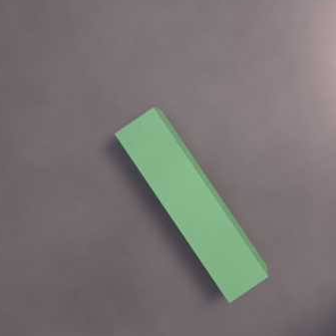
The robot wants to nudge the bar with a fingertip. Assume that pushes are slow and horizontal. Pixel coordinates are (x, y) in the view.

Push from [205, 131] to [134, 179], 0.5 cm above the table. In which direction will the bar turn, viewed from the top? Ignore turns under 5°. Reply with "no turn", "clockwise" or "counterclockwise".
counterclockwise
